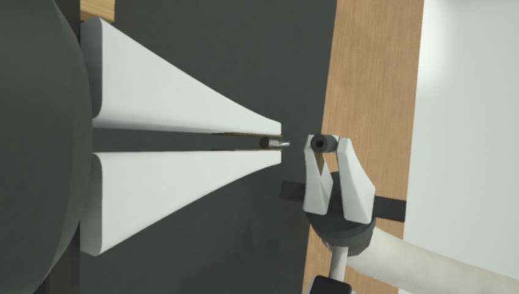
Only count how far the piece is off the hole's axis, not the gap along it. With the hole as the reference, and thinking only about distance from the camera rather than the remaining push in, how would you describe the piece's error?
Further from the camera than the target
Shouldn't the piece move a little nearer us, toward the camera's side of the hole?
Yes
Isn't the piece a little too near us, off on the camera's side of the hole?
No
